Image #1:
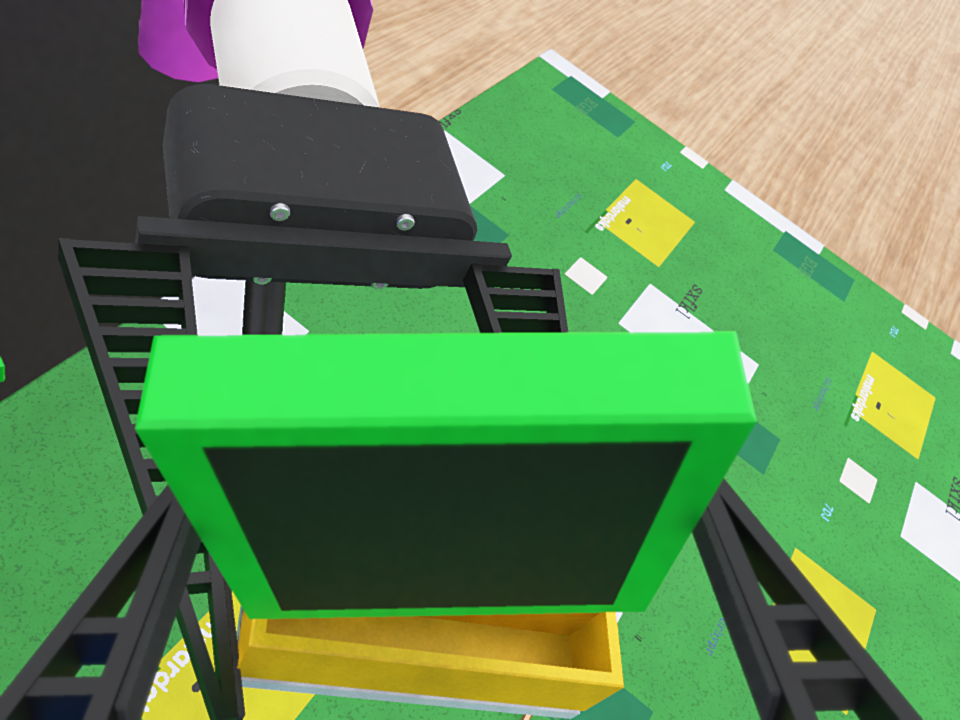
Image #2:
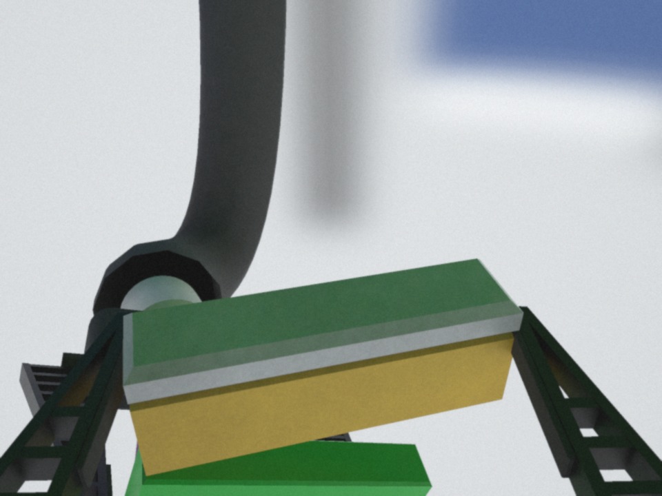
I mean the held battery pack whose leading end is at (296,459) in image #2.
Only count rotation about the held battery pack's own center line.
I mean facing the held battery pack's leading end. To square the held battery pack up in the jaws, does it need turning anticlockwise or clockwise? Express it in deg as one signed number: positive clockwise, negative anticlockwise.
0

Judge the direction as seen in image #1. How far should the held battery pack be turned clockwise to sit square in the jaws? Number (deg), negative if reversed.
0
